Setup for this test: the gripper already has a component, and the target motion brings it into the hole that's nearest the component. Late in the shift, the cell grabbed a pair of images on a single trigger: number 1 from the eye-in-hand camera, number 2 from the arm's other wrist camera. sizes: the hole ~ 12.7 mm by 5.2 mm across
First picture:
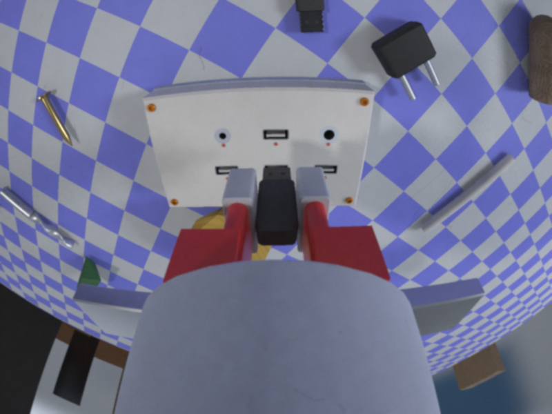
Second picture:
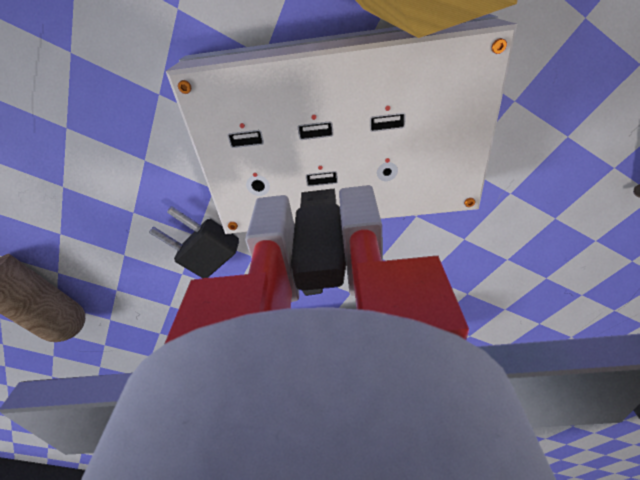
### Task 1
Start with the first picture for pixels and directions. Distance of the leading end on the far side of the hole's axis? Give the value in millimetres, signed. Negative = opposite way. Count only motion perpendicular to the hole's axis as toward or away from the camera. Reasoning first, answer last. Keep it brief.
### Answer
The first picture: leading end at (276, 171), hole at (275, 134)
The second picture: leading end at (318, 195), hole at (321, 178)
Let g be the gap along the axis, d the offset away from the first picture's camera, and s the offset to the right in the first picture
s ≈ 0.6 mm
In the first picture it looks 16.5 mm out along the axis: 0.39 g + 0.92 d = 16.5
In the second picture it looks 5.7 mm out along the axis: 0.48 g - 0.88 d + 0.07 s = 5.7
Solving: g = 25.1 mm, d = 7.3 mm
=> 7.3
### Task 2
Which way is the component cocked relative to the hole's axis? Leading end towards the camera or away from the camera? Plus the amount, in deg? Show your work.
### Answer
If it were straight, the component would be seen about 31° from end-on
It's seen about 31° from end-on
Its tail end leans 31 - 31 = 0°
=> 0°
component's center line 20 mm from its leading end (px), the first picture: (276, 198)
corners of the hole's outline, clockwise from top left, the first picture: (263, 130), (288, 129), (288, 138), (263, 139)
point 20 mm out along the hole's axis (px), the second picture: (322, 204)
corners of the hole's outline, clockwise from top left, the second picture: (306, 175), (336, 171), (337, 182), (307, 185)
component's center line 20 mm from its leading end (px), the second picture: (318, 229)
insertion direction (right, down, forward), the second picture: [0.00, -0.62, 0.78]
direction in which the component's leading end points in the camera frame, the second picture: [0.00, -0.62, 0.78]
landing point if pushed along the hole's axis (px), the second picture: (318, 163)
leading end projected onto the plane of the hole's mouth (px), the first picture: (276, 147)
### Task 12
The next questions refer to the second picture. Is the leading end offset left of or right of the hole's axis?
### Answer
left
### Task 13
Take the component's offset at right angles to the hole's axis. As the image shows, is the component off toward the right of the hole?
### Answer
No
